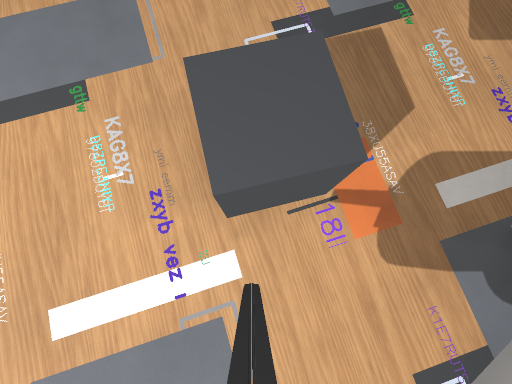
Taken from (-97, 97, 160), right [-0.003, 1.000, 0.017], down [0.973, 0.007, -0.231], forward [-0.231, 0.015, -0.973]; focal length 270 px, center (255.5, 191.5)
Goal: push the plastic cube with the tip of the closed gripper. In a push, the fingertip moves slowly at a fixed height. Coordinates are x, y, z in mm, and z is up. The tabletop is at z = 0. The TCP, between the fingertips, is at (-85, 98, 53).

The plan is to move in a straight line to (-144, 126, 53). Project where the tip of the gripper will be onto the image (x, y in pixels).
(318, 141)

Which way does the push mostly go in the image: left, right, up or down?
up

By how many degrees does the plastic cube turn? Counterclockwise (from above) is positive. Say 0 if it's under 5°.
22
